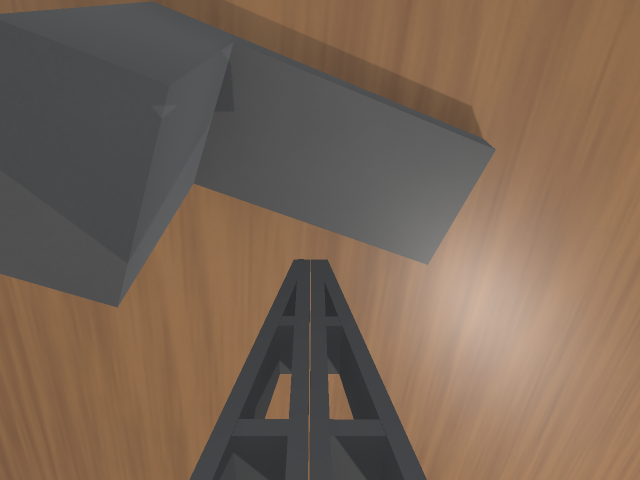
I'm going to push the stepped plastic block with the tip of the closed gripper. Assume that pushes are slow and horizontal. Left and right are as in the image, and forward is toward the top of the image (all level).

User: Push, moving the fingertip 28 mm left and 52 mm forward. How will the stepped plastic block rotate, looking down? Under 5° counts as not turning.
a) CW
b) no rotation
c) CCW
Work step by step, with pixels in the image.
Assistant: The push goes from (310, 279) to (147, 33).
In the image, it goes mostly up.
The center of mass is at (220, 139). Projected to the push's height, it's at (199, 172).
The push's line passes right of the center of mass.
Pushing up, right of the center of mass, turns it counterclockwise.
Answer: c

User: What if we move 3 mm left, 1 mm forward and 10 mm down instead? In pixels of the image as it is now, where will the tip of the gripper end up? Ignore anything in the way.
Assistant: (300, 254)

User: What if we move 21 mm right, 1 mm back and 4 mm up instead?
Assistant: (400, 291)

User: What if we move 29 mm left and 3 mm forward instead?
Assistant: (183, 269)

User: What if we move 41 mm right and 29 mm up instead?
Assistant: (538, 367)
